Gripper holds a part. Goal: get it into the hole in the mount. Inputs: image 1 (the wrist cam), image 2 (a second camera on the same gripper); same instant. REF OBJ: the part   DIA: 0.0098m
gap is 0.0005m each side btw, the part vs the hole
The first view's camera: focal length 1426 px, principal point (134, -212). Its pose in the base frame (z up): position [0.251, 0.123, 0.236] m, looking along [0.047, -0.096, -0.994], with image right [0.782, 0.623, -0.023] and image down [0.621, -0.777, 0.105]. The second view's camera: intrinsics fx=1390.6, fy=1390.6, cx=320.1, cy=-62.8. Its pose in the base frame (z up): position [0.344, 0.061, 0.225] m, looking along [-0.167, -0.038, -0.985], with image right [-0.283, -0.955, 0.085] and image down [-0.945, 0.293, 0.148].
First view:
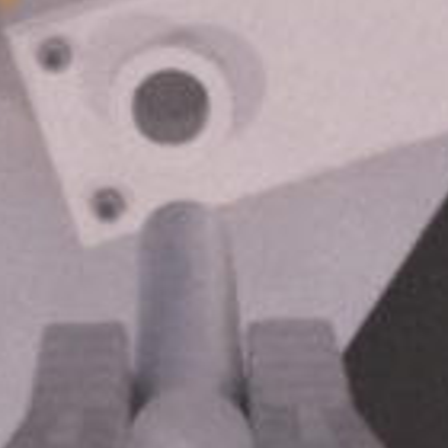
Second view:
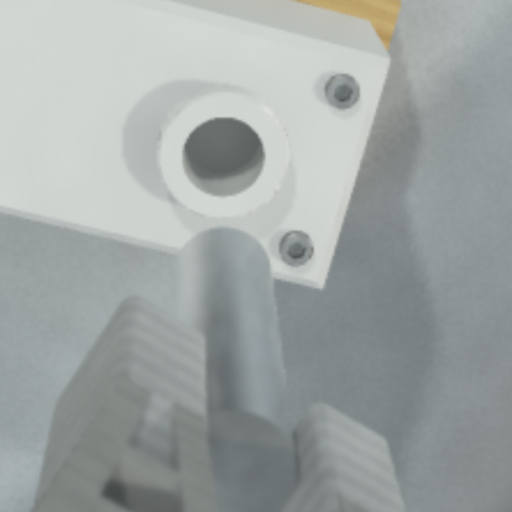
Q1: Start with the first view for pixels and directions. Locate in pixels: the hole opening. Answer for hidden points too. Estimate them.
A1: (170, 107)

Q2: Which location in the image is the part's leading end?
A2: (184, 244)

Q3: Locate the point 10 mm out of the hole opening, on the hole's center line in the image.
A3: (171, 133)

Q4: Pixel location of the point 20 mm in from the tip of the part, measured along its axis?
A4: (187, 337)

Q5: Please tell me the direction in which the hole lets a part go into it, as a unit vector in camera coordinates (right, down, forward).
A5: [0.02, -0.10, 0.99]

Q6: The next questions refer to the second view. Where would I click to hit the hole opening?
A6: (223, 157)

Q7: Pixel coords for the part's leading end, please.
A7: (222, 274)

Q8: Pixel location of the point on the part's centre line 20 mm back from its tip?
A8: (225, 364)

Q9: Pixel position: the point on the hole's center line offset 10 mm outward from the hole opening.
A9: (224, 181)

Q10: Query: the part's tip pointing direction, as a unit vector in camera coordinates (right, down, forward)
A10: [-0.09, -0.15, 0.99]

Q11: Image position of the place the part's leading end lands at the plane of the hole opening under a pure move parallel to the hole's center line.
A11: (217, 148)

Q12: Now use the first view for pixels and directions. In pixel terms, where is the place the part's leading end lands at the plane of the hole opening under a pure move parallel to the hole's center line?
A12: (180, 111)

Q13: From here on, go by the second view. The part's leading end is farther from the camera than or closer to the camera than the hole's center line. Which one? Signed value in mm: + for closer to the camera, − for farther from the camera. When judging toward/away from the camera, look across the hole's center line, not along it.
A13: 1.2

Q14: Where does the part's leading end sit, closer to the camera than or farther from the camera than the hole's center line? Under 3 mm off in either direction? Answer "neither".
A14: neither

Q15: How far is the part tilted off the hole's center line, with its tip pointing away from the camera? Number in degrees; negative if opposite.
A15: 0

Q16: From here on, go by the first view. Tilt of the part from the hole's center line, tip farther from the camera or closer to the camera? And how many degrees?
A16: 0 deg
